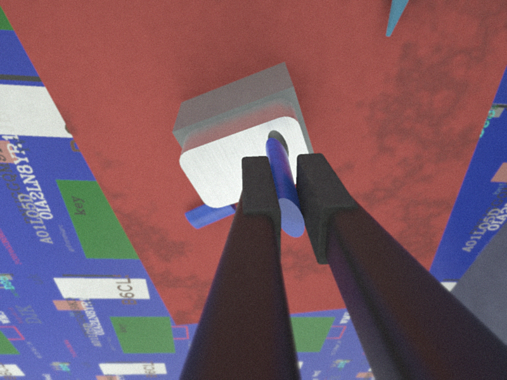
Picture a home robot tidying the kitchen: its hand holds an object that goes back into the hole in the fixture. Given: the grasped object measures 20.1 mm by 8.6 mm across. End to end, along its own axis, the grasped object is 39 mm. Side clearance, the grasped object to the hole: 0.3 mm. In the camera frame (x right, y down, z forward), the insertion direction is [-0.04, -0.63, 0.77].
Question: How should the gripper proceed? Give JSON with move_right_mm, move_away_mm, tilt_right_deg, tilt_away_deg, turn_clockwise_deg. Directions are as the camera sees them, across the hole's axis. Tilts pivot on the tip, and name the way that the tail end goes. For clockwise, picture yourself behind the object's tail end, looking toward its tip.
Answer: {"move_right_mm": 1.2, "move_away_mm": 9.3, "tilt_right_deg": -1, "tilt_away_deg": 0, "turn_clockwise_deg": 2}
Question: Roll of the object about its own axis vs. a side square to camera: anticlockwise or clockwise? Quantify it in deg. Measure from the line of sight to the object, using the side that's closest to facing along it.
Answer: Anticlockwise, 10.2°
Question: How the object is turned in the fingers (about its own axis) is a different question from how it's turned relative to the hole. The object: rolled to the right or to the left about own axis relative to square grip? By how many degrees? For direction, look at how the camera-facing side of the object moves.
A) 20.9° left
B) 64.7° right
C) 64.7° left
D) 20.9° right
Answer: A
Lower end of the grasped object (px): (277, 156)
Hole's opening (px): (278, 147)
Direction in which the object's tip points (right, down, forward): [-0.05, -0.63, 0.77]
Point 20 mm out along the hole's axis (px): (282, 170)
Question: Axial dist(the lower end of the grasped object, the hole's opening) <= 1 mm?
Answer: No
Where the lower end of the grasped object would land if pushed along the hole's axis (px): (273, 131)
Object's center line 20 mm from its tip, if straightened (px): (282, 184)
